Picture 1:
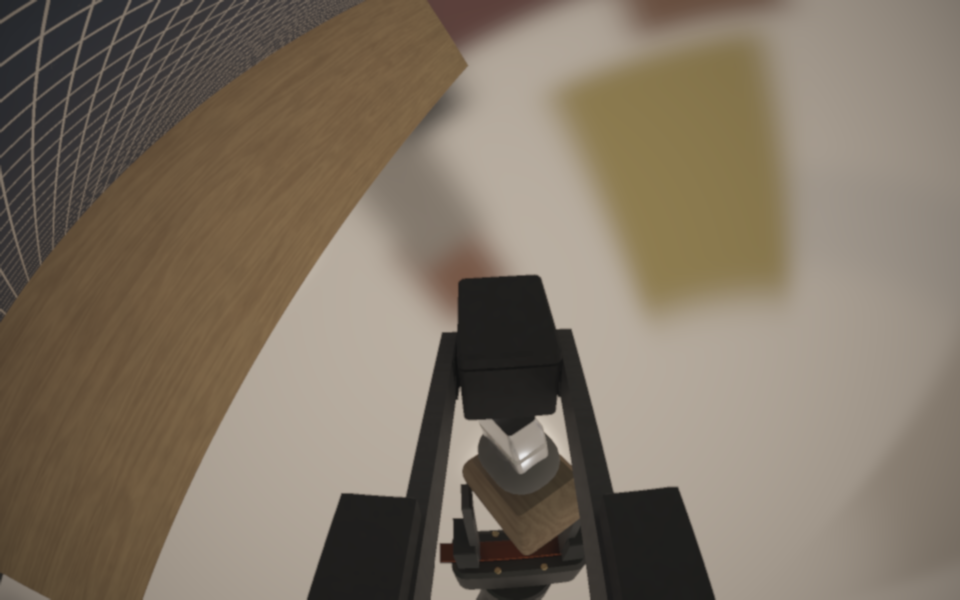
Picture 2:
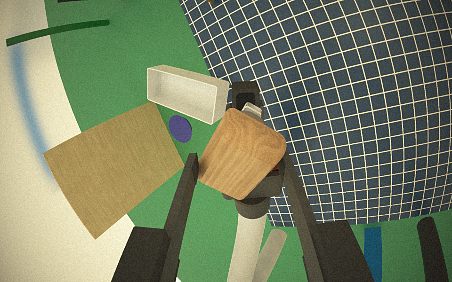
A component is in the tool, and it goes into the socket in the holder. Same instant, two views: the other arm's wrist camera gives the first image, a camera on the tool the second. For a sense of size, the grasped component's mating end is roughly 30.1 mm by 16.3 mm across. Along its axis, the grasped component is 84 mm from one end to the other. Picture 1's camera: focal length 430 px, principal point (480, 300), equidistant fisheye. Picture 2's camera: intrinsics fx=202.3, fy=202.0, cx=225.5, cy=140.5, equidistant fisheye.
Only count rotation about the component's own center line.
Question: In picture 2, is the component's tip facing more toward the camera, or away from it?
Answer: away
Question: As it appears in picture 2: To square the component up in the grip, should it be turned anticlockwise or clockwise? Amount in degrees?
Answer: anticlockwise, 30 deg
